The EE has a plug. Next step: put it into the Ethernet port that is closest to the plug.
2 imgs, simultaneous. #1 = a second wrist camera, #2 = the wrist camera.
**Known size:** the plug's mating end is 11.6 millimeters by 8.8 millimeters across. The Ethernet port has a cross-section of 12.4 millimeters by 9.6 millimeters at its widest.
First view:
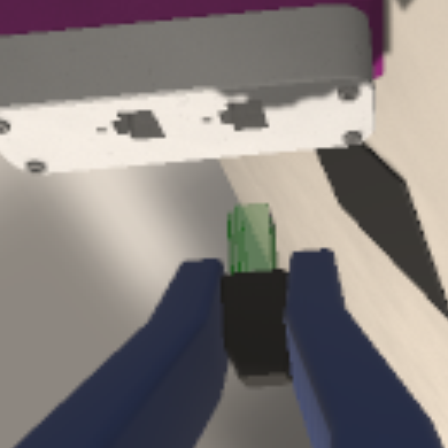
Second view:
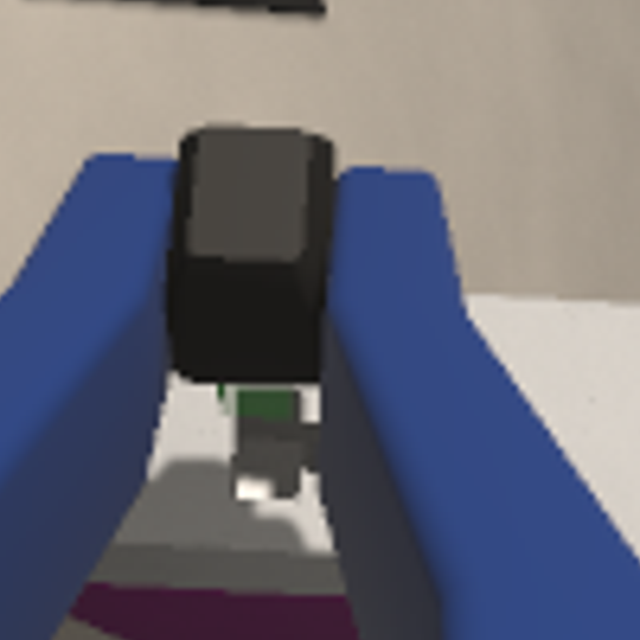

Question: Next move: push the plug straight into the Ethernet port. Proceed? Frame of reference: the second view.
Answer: Yes. It's lined up and straight, so push it straight in.
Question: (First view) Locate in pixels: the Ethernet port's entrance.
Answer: (247, 115)
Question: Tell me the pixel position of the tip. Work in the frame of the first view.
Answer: (255, 213)
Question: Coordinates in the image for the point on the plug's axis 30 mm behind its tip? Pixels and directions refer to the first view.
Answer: (263, 355)
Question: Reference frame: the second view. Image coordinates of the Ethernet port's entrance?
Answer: (267, 444)
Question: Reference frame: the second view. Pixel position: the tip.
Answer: (259, 362)
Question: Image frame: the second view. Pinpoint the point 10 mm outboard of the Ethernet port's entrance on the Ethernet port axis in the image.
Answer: (265, 409)
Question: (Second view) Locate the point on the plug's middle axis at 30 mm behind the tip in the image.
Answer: (251, 220)
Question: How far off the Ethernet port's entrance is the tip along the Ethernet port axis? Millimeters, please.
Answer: 21.9 mm
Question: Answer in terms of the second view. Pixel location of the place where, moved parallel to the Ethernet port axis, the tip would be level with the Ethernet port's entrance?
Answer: (264, 442)
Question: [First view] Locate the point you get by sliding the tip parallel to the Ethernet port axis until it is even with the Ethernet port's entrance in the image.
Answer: (249, 115)
